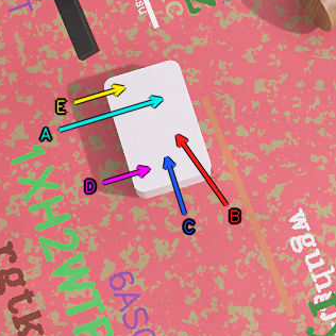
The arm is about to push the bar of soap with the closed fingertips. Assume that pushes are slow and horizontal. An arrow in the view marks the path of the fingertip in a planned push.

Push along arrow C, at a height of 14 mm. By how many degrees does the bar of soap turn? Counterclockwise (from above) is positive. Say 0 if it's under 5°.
0
